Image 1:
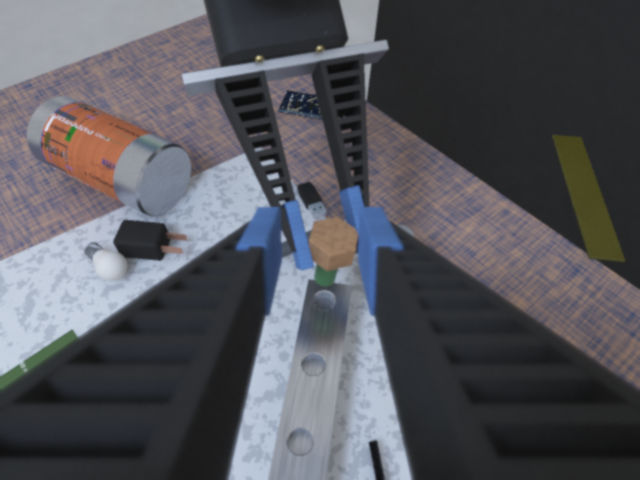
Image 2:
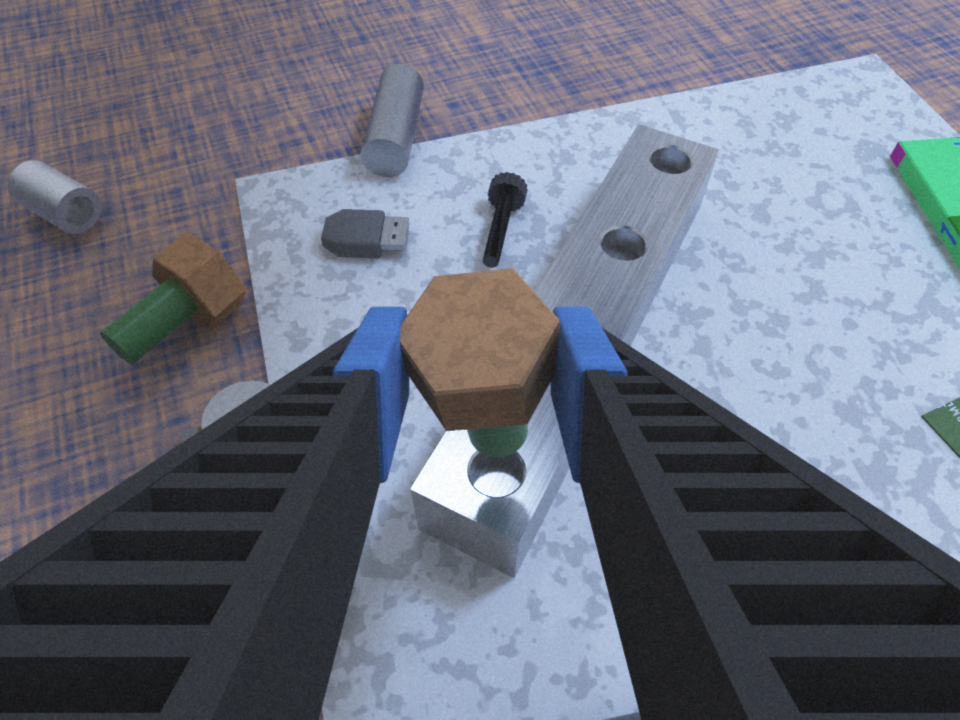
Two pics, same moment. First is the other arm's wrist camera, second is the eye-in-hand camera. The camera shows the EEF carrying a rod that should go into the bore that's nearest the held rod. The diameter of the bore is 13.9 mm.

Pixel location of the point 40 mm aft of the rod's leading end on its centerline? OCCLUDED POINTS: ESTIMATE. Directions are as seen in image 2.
(475, 329)

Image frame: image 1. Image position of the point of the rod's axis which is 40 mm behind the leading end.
(334, 235)

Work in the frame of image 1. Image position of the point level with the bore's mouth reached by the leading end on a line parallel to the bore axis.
(323, 297)

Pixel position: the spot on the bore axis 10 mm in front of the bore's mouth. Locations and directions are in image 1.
(324, 292)

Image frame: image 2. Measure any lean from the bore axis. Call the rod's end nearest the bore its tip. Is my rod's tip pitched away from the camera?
Yes.

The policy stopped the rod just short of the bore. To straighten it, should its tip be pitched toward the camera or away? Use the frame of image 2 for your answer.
Its tip should be pitched toward the camera.

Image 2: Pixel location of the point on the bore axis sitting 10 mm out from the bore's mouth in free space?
(497, 452)

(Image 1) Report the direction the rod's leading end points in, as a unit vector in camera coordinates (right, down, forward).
[-0.13, 0.65, 0.75]

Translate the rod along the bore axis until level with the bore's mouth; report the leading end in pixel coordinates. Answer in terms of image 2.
(496, 478)

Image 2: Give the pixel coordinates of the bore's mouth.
(496, 470)

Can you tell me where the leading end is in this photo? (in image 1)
(324, 277)

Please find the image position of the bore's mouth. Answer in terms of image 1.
(324, 300)

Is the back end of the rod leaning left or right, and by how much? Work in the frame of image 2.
Left, 7°

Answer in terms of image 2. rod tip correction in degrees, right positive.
-7

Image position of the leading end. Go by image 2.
(498, 430)
